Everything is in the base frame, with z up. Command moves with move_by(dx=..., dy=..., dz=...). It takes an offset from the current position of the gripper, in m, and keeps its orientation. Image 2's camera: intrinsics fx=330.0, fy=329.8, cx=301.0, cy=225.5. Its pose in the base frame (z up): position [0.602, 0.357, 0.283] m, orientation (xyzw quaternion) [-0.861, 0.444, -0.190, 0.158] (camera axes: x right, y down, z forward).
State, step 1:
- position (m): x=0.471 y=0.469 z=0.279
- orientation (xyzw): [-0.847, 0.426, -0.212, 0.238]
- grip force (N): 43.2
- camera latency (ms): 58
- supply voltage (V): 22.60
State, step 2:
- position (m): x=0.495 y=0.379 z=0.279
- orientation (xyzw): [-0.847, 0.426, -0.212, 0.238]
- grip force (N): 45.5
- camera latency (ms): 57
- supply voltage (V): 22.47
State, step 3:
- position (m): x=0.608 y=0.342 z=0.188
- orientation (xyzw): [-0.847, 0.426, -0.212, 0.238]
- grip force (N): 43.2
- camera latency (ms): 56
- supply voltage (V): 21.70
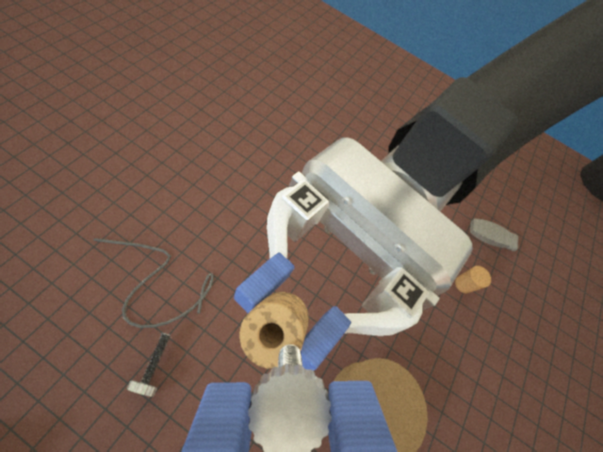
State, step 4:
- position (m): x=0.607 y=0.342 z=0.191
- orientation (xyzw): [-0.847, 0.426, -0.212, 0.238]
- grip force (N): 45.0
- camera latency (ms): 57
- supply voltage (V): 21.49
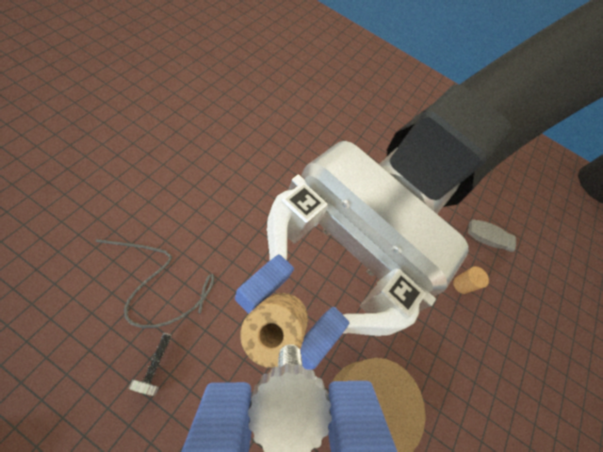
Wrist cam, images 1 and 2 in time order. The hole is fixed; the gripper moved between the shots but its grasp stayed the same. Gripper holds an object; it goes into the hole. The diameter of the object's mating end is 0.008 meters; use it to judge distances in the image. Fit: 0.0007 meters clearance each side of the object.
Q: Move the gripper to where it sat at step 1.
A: move_by(dx=-0.136, dy=0.127, dz=0.088)

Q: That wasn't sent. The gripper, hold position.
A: move_by(dx=0.000, dy=0.000, dz=0.000)
